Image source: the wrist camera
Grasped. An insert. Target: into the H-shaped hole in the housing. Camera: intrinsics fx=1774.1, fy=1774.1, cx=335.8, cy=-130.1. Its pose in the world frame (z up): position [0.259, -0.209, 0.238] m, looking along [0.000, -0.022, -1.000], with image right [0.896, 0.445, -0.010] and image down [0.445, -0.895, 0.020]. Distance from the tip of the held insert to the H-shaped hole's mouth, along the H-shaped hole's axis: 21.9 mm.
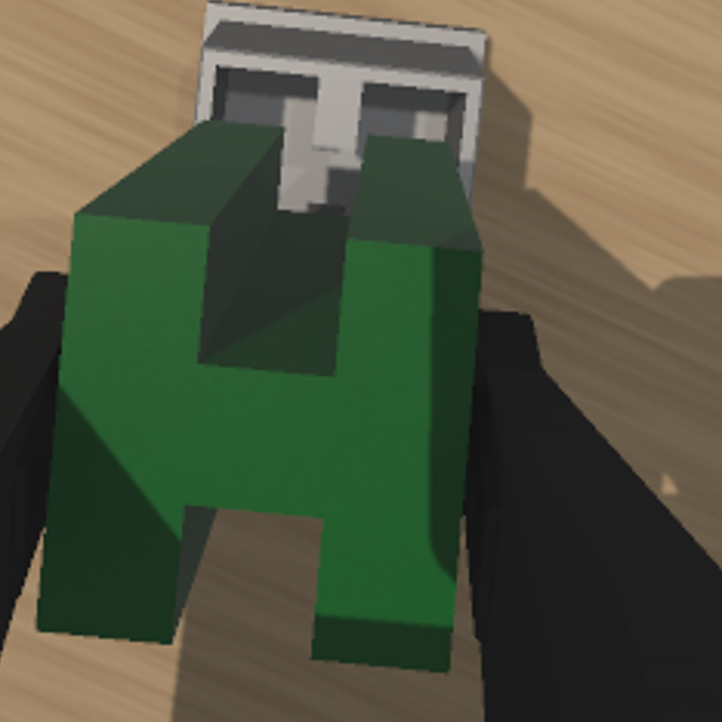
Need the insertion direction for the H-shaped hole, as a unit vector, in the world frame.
[0.00, 0.00, -1.00]
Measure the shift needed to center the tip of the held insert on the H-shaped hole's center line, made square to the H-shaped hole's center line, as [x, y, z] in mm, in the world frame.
[0.6, 1.0, 0.0]
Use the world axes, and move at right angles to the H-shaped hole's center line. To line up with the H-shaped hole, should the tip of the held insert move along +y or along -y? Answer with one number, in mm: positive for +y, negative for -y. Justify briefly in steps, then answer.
Move right ≈ 1.0 mm, along [0.90, 0.44, 0.00]
Move toward the bottom of the picture ≈ -0.7 mm, along [0.44, -0.90, 0.00]
y: 1.0 × 0.44 + -0.7 × -0.9 = 1.1 mm
So: 1.1
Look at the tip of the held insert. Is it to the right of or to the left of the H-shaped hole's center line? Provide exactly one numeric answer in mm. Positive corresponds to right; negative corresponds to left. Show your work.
Tip at x=315, y=254, H-shaped hole at x=327, y=204
Gap along the axis ≈ 21.9 mm
Pushed straight in, it lands at x=319, y=209
Its miss has a component of 8.4 px left
Scale that way ≈ 8.68 px/mm
Offset = 8.4 / 8.68 = 1.0 mm
So: -1.0
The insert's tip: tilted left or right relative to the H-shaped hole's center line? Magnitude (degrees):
1 degree right
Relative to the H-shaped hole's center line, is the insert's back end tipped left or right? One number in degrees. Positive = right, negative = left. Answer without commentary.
-1
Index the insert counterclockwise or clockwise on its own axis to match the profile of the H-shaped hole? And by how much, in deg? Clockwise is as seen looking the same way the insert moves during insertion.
1 degree clockwise
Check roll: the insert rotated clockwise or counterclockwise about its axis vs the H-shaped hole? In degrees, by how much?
1 degree counterclockwise
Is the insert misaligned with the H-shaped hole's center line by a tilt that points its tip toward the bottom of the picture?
Yes
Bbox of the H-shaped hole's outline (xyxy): [190, 68, 466, 339]
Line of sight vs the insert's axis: 9 degrees
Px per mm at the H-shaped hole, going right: 8.7
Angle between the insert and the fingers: 14 degrees
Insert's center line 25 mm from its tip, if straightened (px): x=309, y=321
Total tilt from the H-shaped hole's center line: 5 degrees
